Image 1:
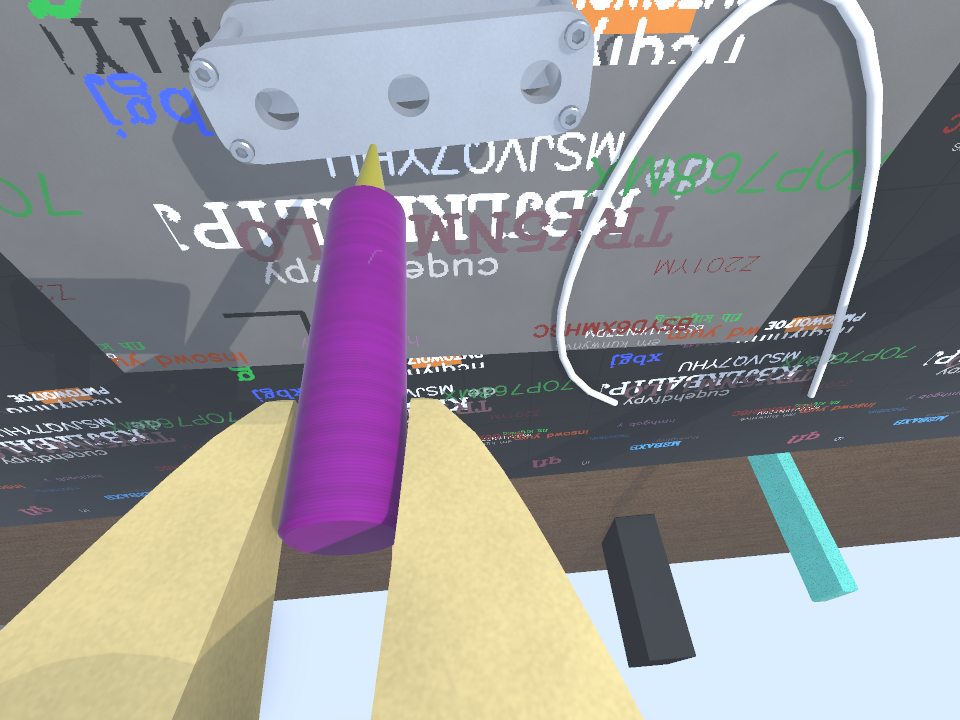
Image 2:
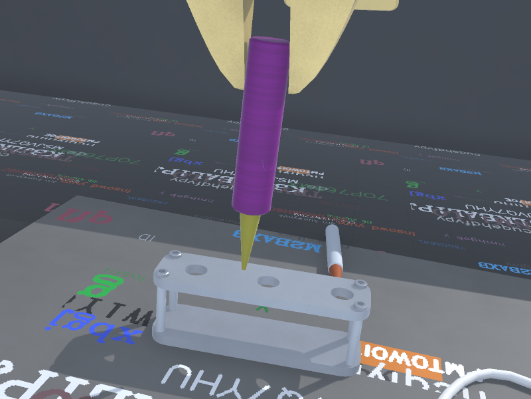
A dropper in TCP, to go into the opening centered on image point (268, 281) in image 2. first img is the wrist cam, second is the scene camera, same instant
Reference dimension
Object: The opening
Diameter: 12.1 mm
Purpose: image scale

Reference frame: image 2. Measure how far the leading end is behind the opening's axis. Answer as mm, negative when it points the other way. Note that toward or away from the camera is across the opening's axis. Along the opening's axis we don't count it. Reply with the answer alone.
-7

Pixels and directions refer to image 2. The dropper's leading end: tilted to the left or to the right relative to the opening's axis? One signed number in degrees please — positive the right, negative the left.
-1

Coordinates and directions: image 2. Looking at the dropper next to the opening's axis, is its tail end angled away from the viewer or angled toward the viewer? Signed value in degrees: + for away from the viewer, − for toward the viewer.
0
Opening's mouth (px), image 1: [408, 96]
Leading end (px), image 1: [373, 147]
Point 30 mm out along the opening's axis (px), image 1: [406, 150]
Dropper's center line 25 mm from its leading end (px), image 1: [369, 197]
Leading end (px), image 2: [243, 269]
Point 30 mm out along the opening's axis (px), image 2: [273, 229]
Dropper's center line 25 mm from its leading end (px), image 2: [249, 224]
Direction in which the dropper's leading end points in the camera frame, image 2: [-0.12, 0.92, 0.36]
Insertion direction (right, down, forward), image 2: [-0.10, 0.93, 0.36]
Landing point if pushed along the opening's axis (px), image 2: [242, 286]
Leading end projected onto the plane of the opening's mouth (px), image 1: [375, 130]

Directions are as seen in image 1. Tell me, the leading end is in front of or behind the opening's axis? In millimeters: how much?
12 mm behind

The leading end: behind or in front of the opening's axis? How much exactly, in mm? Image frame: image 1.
12 mm behind
